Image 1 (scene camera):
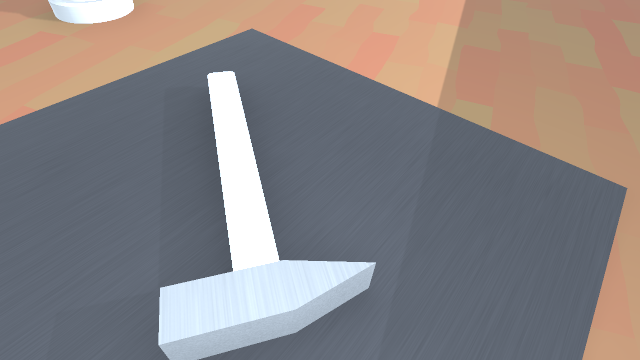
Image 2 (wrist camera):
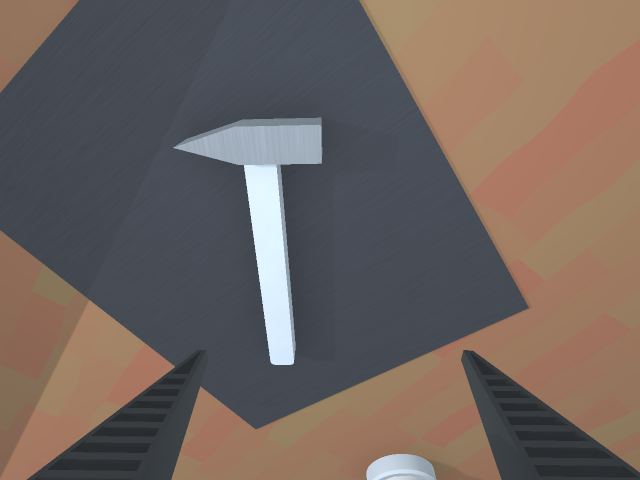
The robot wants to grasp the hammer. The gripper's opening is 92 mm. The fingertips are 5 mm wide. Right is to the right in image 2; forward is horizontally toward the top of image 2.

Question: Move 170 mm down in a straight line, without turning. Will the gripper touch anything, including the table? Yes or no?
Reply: Yes
